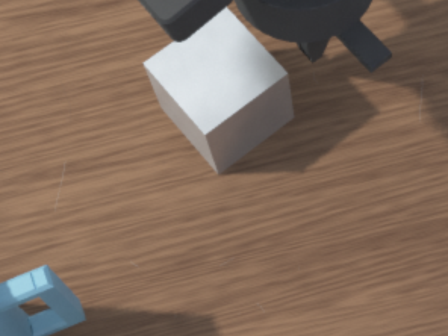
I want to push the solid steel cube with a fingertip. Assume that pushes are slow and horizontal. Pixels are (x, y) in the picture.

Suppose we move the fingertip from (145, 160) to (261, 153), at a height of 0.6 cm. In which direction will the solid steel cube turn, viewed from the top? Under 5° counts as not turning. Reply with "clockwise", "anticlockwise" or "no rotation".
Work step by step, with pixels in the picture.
In the picture, it goes mostly right.
The center of mass is at (221, 91). Projected to the push's height, it's at (226, 108).
The push's line passes below the center of mass.
Pushing right, below the center of mass, turns it counterclockwise.
Answer: anticlockwise
